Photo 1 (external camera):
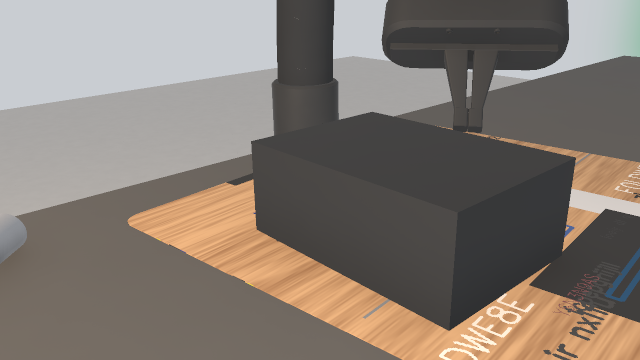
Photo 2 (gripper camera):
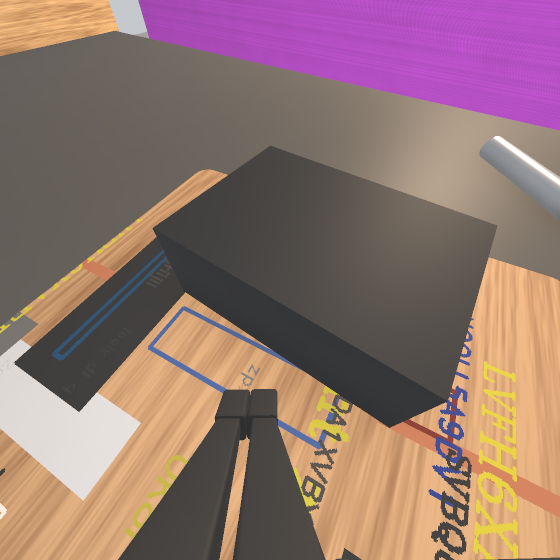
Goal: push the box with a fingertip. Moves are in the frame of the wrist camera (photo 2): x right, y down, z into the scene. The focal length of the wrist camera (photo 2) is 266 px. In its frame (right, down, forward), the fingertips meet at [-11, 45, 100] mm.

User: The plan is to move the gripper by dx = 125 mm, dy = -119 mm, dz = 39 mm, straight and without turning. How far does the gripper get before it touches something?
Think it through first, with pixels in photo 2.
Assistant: Path of the gripper's tip: [250, 400] to [497, 140]
Height above the table: 51 mm to 92 mm
After 31 mm, a finger hits the box at [331, 332].
Answer: About 31 mm

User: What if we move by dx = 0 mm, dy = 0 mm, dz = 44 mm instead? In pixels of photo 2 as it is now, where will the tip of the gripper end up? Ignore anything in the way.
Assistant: [259, 363]

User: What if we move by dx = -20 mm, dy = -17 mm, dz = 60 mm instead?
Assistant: [227, 327]

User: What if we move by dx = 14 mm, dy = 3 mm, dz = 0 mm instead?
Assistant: [288, 408]
